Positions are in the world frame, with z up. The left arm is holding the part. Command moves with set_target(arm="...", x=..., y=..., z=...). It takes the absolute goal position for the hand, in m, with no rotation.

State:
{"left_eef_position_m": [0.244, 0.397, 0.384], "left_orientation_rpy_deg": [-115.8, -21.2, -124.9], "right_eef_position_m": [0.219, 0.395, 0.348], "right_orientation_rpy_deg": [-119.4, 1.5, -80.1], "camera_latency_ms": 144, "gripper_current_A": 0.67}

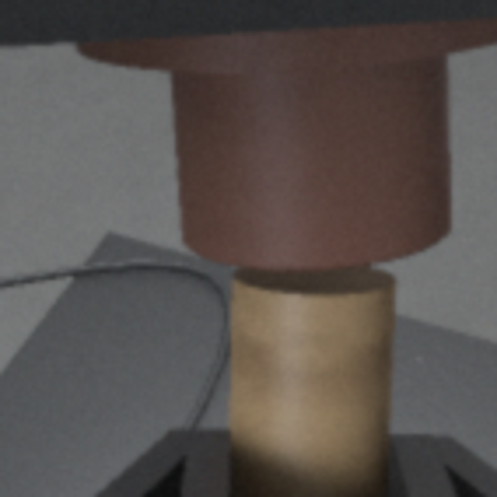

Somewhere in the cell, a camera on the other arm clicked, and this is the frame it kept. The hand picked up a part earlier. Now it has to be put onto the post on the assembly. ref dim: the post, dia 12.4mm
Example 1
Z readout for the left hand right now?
0.384 m
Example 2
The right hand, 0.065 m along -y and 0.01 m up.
set_target(arm="right", x=0.219, y=0.330, z=0.358)
